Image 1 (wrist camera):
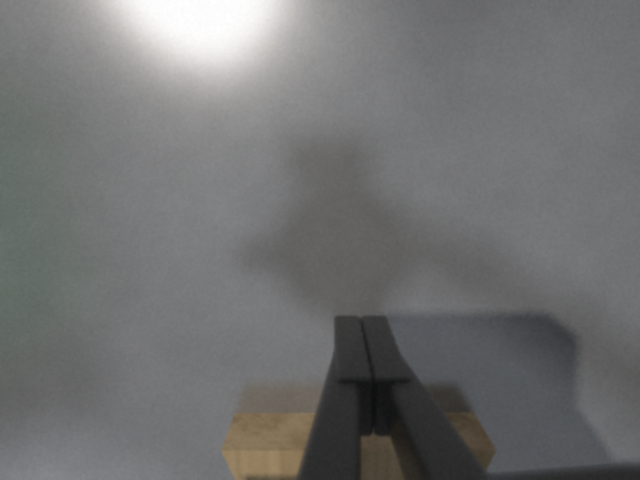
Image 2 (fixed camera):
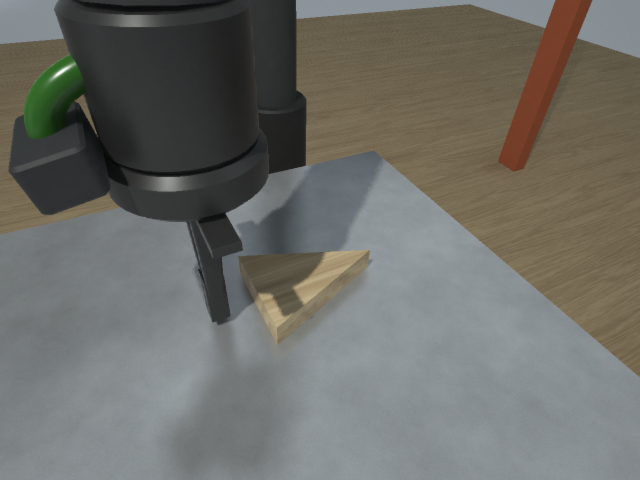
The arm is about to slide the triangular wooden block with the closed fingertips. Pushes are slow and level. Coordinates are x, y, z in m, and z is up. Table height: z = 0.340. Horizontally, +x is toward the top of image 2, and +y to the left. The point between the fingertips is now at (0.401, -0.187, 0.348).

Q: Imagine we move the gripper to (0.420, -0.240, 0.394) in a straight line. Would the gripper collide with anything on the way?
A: No.
